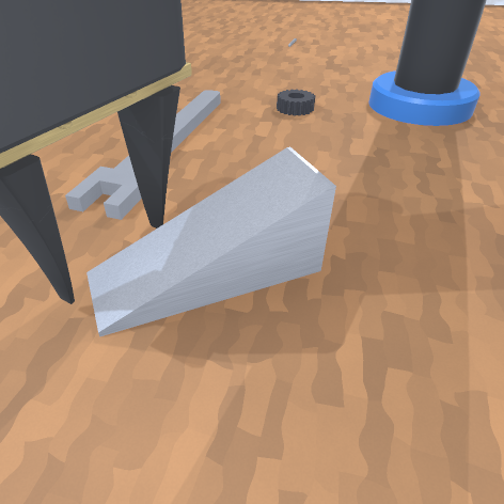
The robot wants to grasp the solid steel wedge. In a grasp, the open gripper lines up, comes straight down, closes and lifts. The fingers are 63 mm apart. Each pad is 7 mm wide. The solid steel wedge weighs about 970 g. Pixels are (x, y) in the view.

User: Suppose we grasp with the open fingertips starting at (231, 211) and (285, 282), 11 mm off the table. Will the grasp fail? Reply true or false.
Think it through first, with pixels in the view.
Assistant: Way in: clear.
The fingers overlap it by 30 mm from their tips.
Width at the pads: 41 mm
Once gripped, the pads press on it head-on.
Weight: about 970 g
Center of mass: (234, 240), 12 mm horizontally from the middle of where it's gripped
The pads can hold that.
Answer: false
